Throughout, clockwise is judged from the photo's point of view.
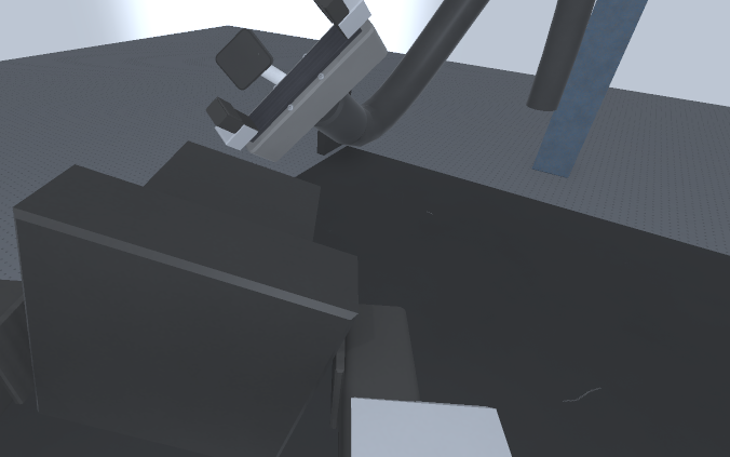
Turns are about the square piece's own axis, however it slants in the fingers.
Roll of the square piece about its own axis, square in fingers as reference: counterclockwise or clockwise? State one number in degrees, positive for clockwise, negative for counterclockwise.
+17
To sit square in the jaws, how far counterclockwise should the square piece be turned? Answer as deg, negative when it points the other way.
+17
